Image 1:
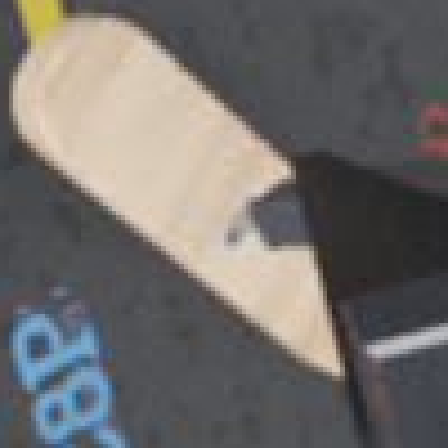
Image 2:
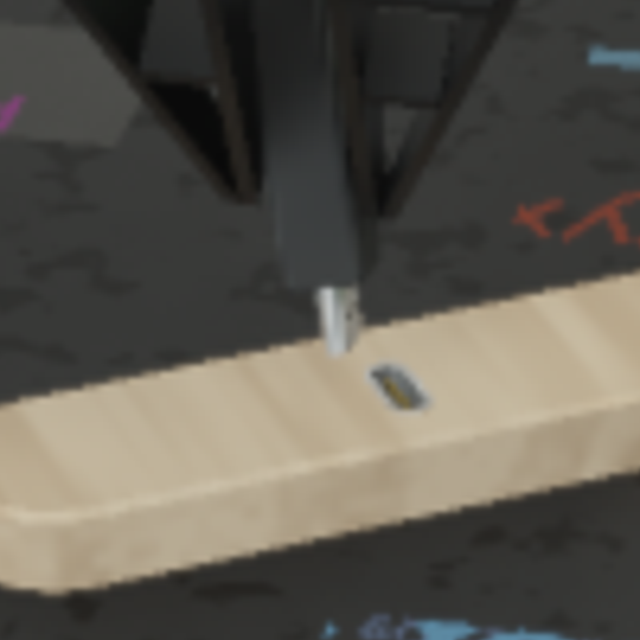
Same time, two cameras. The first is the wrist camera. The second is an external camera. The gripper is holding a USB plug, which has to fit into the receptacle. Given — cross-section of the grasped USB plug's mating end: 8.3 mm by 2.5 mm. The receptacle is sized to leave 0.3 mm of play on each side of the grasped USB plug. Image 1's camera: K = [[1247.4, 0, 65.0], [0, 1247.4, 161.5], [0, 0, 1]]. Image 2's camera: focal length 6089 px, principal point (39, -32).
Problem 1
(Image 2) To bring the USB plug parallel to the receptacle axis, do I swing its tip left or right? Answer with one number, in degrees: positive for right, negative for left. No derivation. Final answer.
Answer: -7
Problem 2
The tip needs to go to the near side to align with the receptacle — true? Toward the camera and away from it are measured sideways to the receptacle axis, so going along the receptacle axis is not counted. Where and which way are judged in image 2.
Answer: No
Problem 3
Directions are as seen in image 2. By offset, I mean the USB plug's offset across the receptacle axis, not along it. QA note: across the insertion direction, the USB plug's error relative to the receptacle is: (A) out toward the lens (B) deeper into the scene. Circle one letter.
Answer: A
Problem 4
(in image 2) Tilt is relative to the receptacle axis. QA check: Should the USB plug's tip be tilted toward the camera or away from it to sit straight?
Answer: The tip should be tilted 14° away from the camera.
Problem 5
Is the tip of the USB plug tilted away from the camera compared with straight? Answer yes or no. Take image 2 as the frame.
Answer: no
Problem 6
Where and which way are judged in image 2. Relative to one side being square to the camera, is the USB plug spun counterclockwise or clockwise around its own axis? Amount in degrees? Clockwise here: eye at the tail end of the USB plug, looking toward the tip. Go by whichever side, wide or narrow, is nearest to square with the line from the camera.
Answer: Hard to tell from this view: probably between 27 degrees clockwise and 8 degrees counterclockwise. I'd look again from closer, or from another side.
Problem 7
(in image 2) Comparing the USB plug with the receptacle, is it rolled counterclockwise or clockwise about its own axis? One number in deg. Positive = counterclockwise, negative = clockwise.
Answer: -31
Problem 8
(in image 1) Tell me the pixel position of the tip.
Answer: (242, 216)
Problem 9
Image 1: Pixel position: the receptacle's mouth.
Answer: (242, 221)
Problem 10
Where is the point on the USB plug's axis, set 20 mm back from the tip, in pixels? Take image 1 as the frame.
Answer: (341, 207)
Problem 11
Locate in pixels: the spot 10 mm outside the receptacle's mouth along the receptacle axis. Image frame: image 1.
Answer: (281, 234)
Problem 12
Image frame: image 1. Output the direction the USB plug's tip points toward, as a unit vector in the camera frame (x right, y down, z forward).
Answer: [-0.60, 0.10, 0.79]
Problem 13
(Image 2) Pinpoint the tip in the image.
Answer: (345, 344)
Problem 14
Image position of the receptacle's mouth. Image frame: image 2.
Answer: (398, 388)
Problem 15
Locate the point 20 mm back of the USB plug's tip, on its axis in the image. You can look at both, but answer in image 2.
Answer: (312, 145)
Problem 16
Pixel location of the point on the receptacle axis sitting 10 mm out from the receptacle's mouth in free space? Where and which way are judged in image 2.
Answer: (396, 298)
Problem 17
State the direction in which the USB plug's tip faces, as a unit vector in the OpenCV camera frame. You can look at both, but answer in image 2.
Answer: [0.16, 0.97, 0.19]
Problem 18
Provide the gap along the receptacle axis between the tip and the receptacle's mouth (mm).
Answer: 6.8
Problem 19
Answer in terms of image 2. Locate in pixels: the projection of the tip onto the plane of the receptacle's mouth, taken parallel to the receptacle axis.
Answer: (346, 405)
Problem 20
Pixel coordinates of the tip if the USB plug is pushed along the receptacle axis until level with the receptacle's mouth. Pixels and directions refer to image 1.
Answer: (217, 209)
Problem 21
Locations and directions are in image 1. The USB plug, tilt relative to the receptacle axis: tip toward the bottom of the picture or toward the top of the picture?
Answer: Down
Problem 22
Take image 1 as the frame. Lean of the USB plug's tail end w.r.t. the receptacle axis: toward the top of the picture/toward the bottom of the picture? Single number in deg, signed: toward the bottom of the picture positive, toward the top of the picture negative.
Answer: -16
